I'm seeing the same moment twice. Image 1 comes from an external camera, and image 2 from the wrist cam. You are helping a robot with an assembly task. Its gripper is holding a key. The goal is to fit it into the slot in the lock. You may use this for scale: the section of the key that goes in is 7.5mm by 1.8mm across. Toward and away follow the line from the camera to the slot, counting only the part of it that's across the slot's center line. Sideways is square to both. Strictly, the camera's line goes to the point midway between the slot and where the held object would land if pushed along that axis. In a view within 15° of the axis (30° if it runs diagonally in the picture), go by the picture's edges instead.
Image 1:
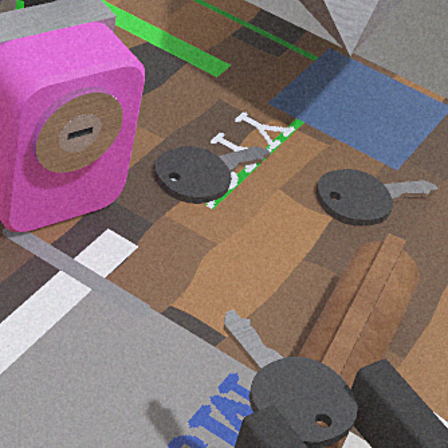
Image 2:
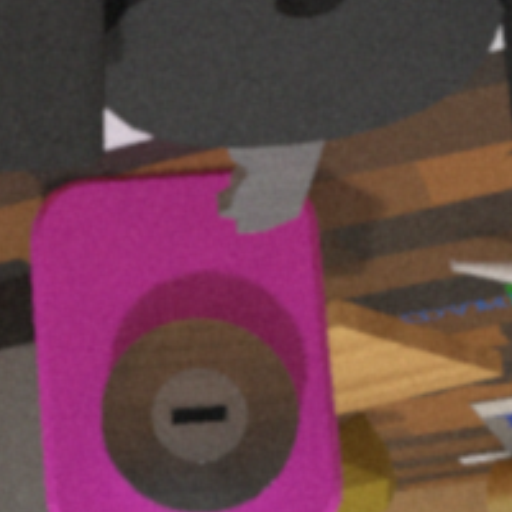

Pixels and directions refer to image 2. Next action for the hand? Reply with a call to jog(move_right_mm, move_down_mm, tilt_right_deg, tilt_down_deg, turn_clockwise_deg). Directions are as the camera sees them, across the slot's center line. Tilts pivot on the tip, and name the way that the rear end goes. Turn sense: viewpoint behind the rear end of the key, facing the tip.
jog(0.2, -0.2, 1, 0, 0)
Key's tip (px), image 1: (229, 313)
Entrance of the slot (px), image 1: (80, 133)
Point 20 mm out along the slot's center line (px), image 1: (116, 177)
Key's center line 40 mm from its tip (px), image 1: (329, 433)
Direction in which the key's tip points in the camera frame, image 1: [-0.53, -0.59, 0.61]
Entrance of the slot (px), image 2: (199, 414)
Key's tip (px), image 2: (249, 222)
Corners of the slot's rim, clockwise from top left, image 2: (170, 408), (227, 404), (229, 421), (171, 425)
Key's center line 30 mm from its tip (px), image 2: (291, 41)
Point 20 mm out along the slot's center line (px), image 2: (209, 379)
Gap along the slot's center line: 74.5 mm
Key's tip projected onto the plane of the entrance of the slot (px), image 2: (198, 416)
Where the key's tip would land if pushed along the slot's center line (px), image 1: (80, 132)

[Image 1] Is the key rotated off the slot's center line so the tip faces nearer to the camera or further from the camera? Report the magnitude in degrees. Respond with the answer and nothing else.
0°
